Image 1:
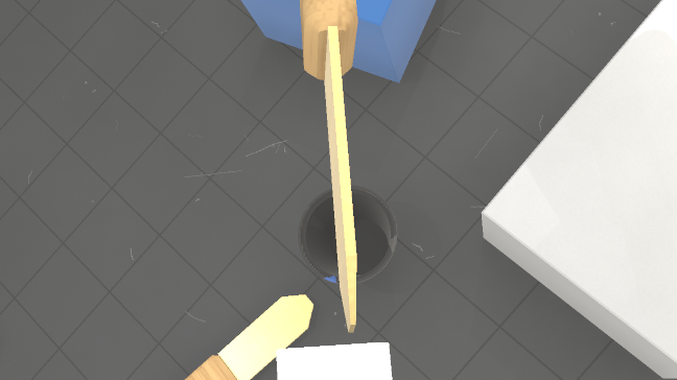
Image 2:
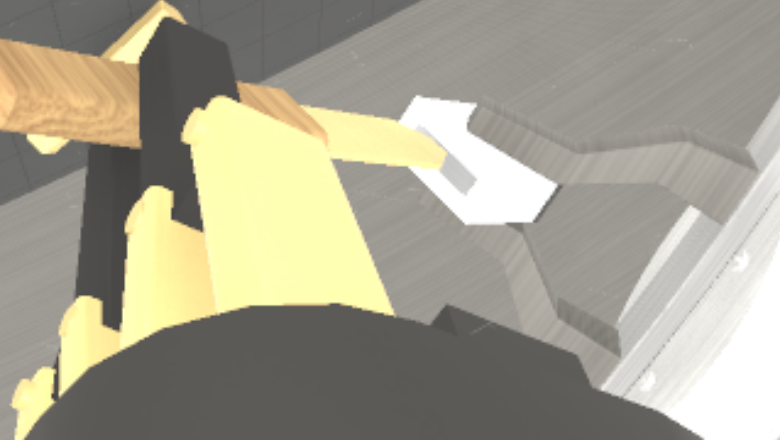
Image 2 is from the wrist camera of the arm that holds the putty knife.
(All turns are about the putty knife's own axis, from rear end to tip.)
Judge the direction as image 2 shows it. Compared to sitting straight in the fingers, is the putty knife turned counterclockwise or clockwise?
Counterclockwise
